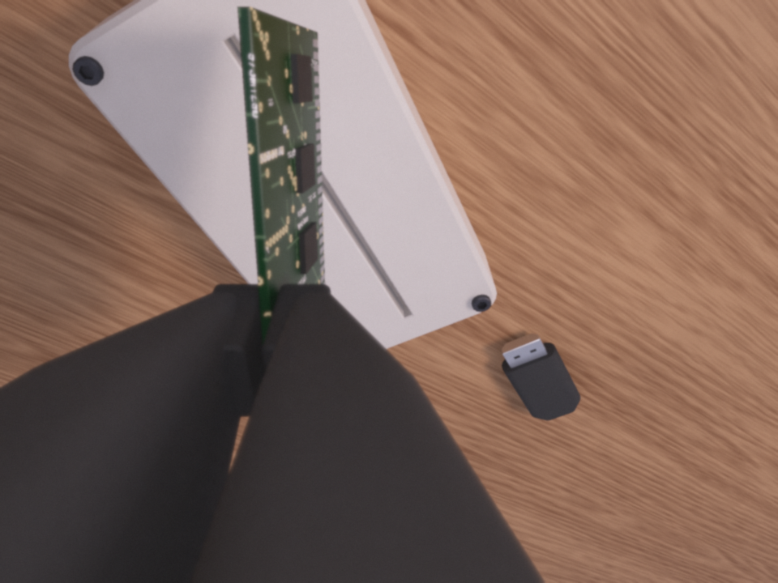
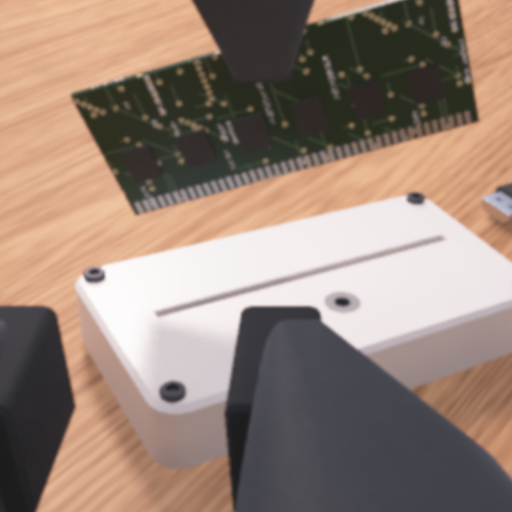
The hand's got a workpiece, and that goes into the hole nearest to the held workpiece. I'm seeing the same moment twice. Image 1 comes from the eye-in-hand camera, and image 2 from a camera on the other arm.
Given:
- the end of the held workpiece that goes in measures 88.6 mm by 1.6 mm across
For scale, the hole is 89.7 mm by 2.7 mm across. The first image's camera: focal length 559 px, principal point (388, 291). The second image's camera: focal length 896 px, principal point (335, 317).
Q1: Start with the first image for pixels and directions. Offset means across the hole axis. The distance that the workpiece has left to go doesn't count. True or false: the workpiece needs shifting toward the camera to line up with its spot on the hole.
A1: False

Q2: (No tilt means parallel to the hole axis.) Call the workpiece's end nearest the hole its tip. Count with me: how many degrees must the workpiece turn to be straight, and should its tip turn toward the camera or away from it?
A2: 18 degrees, toward the camera.

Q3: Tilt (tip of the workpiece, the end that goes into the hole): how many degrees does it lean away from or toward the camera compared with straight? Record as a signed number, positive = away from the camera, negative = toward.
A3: 18°

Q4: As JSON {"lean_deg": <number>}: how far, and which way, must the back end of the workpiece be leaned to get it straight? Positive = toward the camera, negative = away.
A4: {"lean_deg": -18}

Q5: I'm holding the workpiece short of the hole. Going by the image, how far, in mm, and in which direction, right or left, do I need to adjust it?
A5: 2.4 mm, right

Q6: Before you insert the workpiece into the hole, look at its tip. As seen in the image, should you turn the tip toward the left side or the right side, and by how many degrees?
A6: The left side, 11 degrees

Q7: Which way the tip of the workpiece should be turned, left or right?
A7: It should be turned to the left.

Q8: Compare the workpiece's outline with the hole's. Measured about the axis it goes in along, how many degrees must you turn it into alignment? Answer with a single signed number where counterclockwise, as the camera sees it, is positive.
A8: +26 degrees
